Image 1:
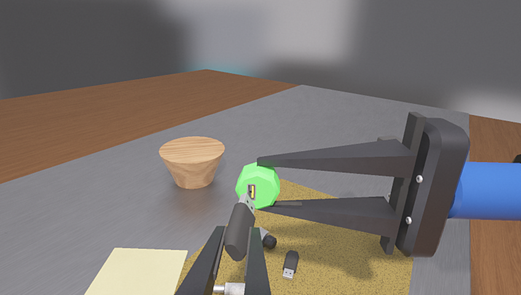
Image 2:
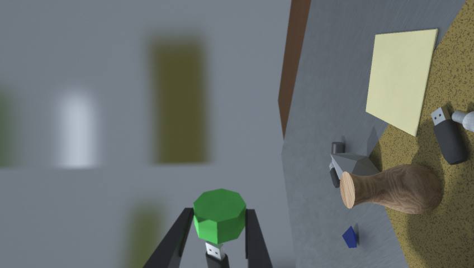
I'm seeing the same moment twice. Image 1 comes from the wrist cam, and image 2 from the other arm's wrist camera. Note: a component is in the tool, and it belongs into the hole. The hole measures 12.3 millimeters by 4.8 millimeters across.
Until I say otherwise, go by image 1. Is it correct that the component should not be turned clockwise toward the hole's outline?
No

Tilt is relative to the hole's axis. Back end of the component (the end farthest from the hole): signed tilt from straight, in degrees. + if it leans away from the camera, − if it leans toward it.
6.0°

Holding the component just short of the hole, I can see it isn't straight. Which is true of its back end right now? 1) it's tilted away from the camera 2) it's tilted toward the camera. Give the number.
1

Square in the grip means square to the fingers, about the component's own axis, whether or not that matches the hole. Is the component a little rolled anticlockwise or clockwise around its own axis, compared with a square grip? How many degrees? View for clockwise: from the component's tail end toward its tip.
anticlockwise, 30.8°

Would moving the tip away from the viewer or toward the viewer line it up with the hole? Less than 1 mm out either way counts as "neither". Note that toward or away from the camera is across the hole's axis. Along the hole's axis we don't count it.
away

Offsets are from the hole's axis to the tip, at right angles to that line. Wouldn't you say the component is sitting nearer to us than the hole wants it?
Yes

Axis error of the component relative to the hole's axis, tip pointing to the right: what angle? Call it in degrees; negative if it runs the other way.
+3.0

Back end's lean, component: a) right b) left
b
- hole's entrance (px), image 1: (251, 192)
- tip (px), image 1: (248, 200)
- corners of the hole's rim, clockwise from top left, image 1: (248, 184), (254, 185), (254, 199), (248, 199)
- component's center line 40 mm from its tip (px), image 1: (235, 247)
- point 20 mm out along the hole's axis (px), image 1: (248, 208)
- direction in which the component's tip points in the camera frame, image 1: [0.13, -0.45, 0.88]
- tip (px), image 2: (214, 243)
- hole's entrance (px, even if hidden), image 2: (220, 222)
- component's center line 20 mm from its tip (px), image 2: (217, 263)
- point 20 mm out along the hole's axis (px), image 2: (221, 246)
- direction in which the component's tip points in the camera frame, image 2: [-0.09, -0.90, -0.42]
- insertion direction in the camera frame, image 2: [0.00, -0.93, -0.36]
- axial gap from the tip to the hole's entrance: 17.8 mm
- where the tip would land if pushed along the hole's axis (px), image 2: (213, 222)
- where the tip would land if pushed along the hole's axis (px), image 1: (250, 186)

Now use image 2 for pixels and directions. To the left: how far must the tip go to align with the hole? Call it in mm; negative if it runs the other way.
-4.8

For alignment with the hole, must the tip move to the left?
no
